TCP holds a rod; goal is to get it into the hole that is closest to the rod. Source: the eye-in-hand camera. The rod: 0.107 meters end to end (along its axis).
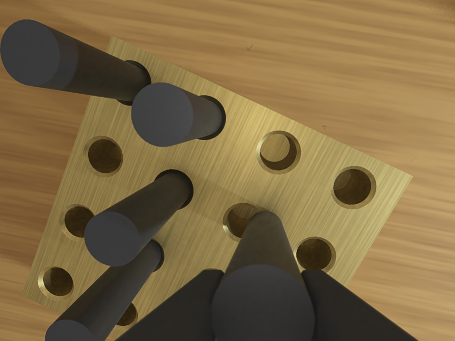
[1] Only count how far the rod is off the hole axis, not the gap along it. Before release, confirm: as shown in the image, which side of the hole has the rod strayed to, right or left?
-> Right

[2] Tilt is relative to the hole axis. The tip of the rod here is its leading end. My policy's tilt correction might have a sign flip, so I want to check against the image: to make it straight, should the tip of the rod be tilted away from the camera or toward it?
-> The tip should be tilted toward the camera.

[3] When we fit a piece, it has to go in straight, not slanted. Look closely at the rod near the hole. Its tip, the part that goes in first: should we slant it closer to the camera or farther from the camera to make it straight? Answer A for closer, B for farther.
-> A

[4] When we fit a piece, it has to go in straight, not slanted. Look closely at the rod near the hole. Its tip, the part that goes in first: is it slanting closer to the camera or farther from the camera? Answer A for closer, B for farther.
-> B

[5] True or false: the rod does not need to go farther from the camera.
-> True

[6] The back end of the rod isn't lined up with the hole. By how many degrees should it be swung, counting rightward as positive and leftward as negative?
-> +2°

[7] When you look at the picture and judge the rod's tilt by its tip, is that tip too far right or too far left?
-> The tip is too far right.
